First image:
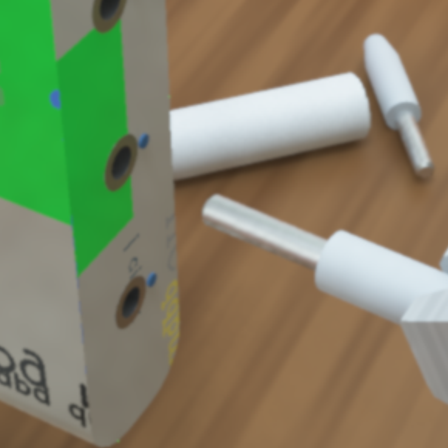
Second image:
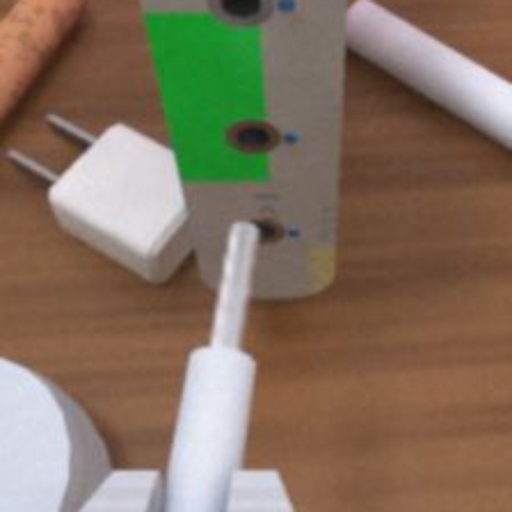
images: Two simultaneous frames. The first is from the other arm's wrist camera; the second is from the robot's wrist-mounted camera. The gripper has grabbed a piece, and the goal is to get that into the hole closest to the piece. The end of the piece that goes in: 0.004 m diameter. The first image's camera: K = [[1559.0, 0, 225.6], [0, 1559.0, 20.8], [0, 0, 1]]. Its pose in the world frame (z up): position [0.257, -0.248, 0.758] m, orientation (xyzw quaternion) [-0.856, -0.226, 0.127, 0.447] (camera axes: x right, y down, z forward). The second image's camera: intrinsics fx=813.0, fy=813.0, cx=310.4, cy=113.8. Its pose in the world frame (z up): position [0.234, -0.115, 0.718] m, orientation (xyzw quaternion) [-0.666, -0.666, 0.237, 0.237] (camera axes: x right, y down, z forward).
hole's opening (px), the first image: [121, 162]
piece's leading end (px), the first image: [208, 208]
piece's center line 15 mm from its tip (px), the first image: [310, 251]
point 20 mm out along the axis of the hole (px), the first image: [258, 213]
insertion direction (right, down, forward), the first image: [-0.87, -0.27, 0.42]
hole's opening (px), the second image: [253, 137]
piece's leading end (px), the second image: [245, 227]
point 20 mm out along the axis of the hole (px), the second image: [245, 268]
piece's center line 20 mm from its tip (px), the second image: [220, 378]
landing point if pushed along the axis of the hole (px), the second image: [249, 144]
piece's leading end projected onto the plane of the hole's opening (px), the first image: [119, 174]
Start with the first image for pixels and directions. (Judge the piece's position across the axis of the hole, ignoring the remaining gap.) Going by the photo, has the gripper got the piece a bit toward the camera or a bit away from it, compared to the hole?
A bit away from the camera, 1 mm.
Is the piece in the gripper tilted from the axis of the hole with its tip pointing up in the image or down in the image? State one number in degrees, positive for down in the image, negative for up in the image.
-2
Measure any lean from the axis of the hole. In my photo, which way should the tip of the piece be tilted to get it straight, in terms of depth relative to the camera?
Toward the camera
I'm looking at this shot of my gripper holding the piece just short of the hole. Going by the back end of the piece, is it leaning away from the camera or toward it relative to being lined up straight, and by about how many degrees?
Toward the camera, 5°
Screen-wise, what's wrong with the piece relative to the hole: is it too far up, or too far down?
It's too far down on the screen.
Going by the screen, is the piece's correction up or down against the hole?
The correction is up on the screen.
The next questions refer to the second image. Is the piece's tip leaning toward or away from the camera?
It's leaning away from the camera.
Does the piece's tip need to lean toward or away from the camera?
It needs to lean toward the camera.
